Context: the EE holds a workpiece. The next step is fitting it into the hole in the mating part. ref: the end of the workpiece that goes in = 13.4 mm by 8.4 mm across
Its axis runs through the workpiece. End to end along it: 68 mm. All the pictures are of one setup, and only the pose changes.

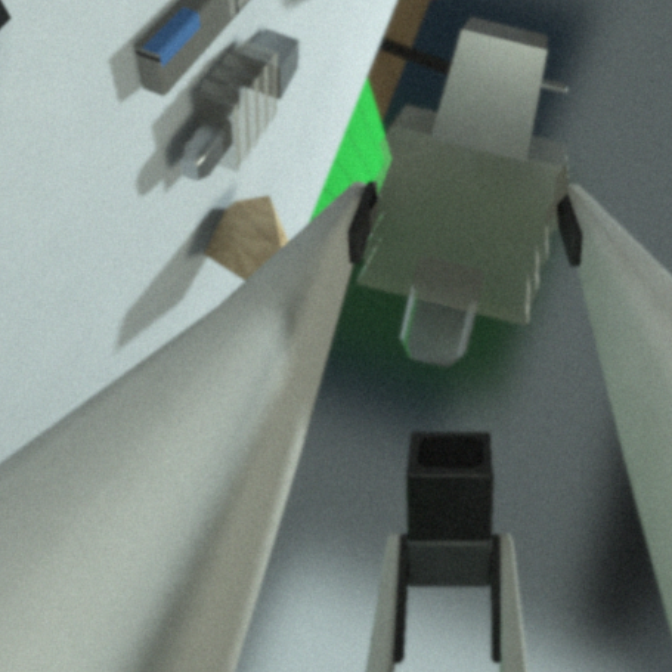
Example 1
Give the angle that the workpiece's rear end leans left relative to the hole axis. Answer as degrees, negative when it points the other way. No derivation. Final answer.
-11

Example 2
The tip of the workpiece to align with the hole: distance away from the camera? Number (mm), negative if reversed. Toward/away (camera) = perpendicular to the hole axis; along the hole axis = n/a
-4.5

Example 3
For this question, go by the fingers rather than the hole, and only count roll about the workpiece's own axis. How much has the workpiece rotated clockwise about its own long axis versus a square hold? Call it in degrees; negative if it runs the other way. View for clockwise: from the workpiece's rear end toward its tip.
7

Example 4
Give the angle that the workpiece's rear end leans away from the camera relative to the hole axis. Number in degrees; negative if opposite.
-4

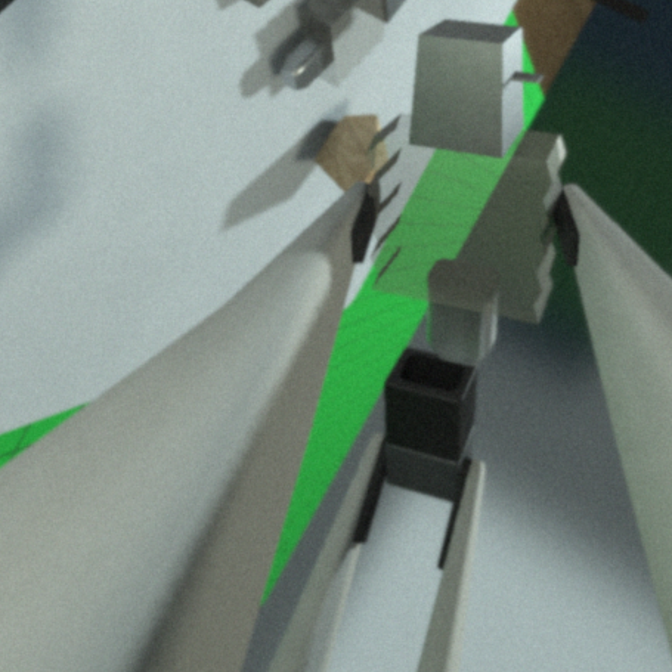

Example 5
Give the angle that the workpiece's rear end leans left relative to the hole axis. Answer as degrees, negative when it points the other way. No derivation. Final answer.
1

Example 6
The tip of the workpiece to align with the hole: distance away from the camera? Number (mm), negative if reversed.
5.7

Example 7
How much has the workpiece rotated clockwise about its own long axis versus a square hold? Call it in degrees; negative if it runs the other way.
17

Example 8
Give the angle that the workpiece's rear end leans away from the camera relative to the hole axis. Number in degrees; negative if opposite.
1

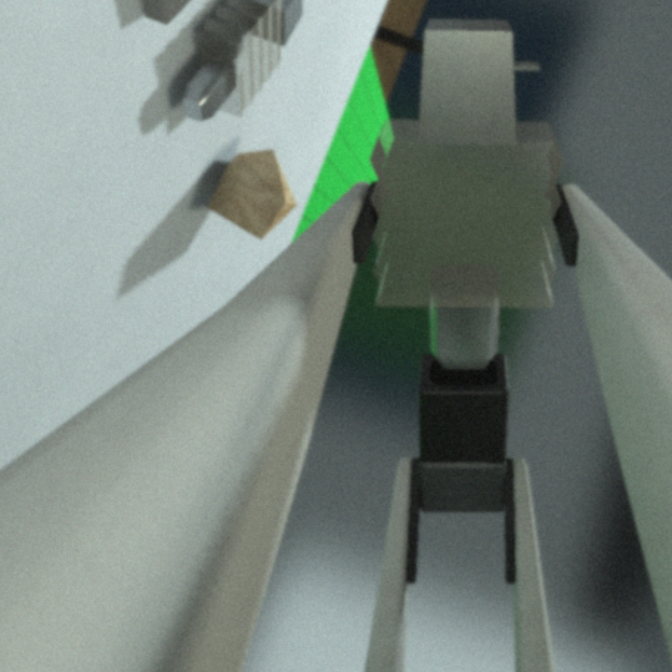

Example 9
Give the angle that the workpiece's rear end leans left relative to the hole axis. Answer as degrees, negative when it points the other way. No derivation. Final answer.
0

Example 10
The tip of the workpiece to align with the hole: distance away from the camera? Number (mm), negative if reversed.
0.0

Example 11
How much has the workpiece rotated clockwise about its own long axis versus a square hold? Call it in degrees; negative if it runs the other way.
0

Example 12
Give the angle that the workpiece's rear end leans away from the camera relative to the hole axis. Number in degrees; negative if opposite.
0

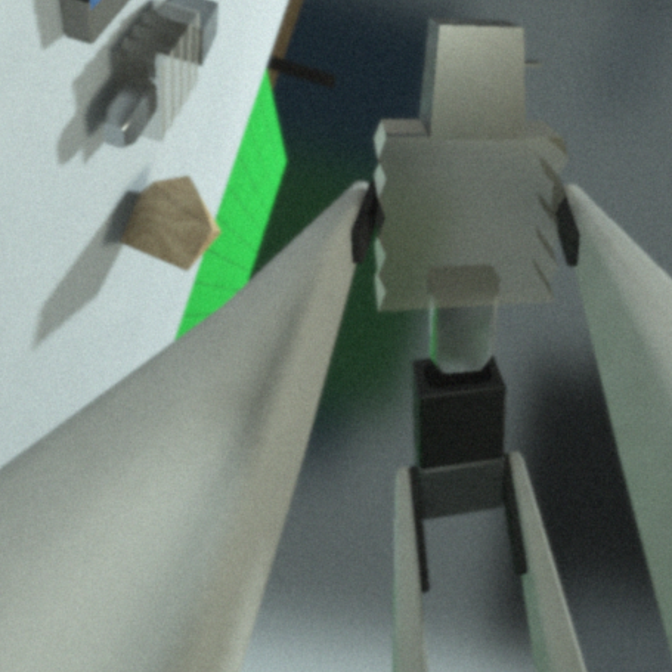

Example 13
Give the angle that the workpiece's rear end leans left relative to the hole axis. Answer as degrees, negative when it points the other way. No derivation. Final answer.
-2

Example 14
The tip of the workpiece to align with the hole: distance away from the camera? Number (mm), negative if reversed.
2.9

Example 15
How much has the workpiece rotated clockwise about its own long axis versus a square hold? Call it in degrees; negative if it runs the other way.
-10

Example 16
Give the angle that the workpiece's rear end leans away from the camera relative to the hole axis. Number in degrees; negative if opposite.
1

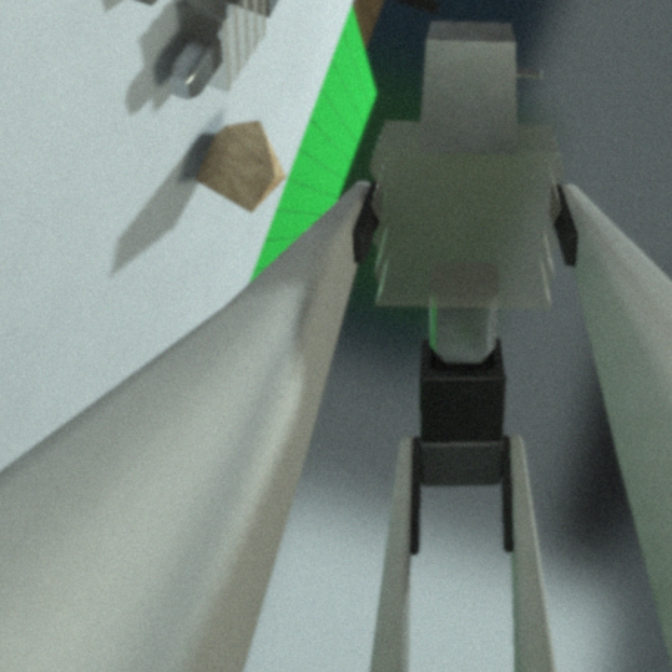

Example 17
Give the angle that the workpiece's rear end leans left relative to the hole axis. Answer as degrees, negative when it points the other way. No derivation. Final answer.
0

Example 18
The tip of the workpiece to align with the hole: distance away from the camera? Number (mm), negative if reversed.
2.1

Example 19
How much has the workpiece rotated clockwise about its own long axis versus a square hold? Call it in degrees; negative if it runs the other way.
0

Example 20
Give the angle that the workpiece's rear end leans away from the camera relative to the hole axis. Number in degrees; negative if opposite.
0

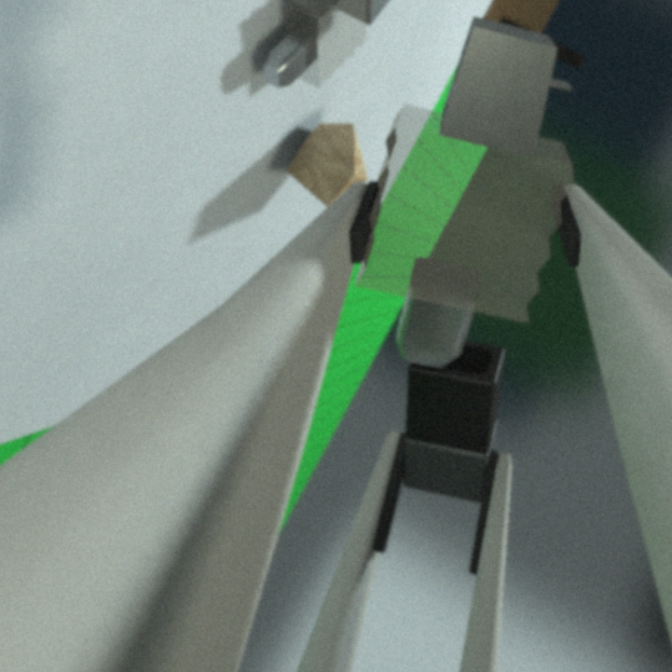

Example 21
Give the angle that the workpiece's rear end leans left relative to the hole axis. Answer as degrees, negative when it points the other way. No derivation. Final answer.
-10

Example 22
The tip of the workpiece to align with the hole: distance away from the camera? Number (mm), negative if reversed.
1.8

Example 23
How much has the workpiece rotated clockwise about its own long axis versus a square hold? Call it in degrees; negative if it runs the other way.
0

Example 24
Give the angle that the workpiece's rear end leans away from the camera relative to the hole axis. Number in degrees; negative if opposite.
1

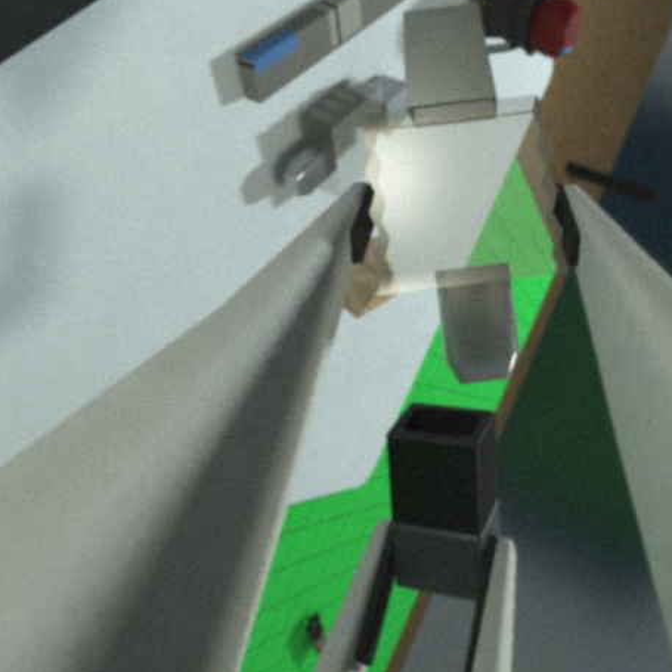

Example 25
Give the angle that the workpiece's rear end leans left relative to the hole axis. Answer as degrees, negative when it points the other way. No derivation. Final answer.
4

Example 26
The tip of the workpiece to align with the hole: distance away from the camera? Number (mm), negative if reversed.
7.4

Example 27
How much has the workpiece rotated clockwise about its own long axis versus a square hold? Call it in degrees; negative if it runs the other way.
2

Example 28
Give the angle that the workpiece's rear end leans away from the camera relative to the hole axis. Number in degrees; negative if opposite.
18

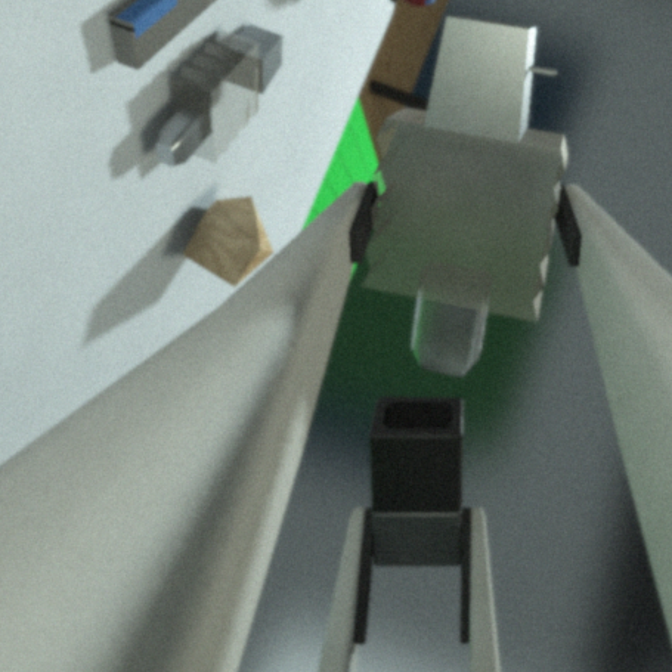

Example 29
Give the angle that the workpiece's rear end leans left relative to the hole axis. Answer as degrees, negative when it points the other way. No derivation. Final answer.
-7

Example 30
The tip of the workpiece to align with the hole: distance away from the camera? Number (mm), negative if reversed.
-1.8

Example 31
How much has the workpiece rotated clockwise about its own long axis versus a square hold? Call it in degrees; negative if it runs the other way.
10
